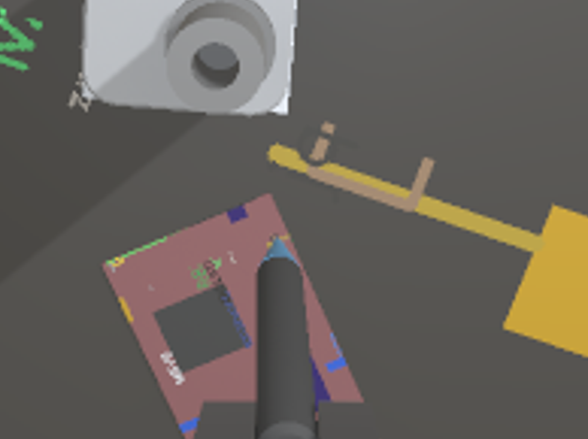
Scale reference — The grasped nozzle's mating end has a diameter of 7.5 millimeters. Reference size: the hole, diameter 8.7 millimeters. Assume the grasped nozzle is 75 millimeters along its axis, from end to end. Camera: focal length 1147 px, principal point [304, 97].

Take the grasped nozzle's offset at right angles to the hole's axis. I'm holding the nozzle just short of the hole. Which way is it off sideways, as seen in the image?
Right.

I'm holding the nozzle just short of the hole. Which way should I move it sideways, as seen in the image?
Left.

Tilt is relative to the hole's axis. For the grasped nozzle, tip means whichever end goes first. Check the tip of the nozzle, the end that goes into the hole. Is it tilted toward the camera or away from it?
Away from it

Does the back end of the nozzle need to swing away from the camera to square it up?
Yes

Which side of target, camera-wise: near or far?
Far.
